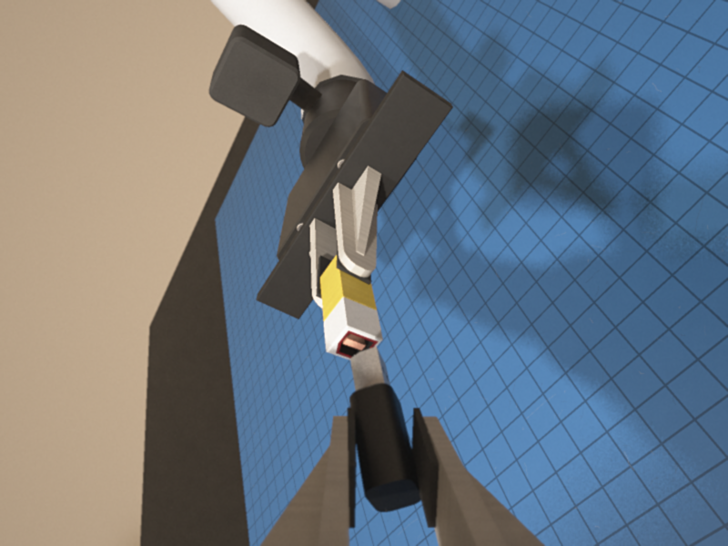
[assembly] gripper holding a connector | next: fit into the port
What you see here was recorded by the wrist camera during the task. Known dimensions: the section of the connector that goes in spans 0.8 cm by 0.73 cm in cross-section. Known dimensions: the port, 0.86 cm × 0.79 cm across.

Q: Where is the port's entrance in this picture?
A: [354, 346]
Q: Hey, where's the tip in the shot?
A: [367, 359]
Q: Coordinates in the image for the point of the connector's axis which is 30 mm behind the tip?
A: [389, 473]
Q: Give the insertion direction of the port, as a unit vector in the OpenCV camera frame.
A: [-0.12, -0.61, 0.78]
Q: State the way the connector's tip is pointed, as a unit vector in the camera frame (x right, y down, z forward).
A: [-0.15, -0.67, 0.73]
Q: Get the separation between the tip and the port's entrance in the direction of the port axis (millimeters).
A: 17.6 mm
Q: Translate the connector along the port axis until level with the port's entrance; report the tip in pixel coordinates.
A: [359, 312]
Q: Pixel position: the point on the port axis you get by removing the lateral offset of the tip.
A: [361, 394]
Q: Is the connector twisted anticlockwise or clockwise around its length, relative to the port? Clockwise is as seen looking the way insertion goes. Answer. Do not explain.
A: Clockwise
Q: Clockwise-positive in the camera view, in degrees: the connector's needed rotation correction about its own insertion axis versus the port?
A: -38°
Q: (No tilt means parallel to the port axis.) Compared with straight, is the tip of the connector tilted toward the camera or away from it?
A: The tip is tilted 5° toward the camera.
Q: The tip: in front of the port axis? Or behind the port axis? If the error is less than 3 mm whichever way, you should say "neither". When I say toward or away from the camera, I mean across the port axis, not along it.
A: In front
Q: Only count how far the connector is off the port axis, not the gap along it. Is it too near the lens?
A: Yes
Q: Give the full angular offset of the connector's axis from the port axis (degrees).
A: 5 degrees
